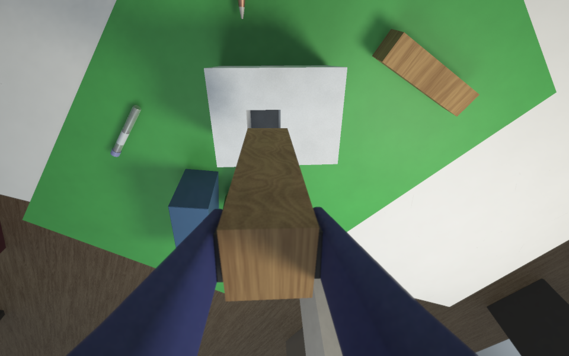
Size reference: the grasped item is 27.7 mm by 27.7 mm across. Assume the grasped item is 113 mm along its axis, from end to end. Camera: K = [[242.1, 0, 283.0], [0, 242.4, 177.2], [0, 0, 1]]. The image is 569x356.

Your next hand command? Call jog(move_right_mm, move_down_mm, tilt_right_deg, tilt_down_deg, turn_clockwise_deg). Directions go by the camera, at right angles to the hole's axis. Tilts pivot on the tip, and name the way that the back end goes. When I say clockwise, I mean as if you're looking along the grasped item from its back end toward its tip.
jog(-3.1, -4.3, 0, 1, -1)
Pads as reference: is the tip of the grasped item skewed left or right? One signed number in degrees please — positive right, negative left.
0.0
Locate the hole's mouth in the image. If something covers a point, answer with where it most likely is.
(264, 127)
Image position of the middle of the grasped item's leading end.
(267, 147)
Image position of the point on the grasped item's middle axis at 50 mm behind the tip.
(268, 176)
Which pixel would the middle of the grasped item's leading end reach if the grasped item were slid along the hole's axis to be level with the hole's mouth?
(267, 131)
